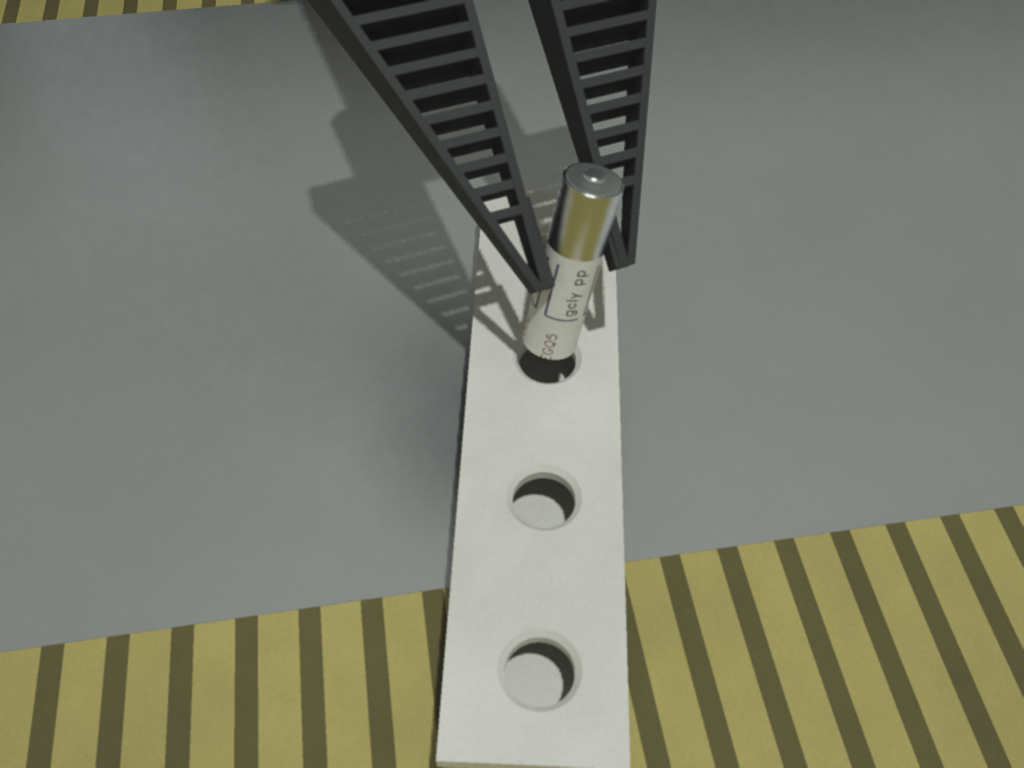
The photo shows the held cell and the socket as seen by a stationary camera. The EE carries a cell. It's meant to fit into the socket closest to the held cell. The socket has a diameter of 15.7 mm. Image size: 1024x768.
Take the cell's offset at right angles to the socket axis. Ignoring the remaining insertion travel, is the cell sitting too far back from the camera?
No.

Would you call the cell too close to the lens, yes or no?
Yes

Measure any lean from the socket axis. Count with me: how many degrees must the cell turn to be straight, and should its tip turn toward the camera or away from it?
11 degrees, away from the camera.

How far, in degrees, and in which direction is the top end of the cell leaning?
9° to the right

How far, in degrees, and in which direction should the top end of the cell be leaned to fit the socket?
9° to the left
